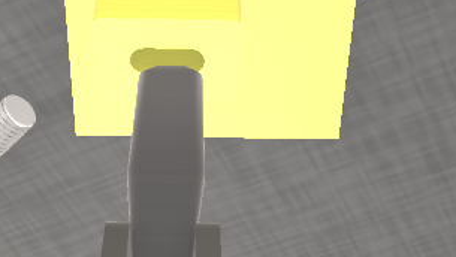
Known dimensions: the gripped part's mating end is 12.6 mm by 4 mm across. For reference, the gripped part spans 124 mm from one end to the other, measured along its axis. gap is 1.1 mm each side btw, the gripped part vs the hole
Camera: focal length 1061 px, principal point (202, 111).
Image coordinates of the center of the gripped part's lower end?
(171, 71)
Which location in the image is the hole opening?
(167, 61)
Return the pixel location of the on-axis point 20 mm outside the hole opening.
(163, 126)
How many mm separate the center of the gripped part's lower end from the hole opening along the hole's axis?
1.5 mm
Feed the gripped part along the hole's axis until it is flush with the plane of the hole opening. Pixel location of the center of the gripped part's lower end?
(171, 66)
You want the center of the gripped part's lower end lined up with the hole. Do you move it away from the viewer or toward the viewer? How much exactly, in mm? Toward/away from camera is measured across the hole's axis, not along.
toward, 1.3 mm
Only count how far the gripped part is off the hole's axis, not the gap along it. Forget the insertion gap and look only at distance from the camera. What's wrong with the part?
Too far from the camera.
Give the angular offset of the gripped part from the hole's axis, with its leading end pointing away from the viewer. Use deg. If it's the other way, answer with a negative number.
+14
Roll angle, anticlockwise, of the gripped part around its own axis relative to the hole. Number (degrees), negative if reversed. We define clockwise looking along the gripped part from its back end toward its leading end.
0
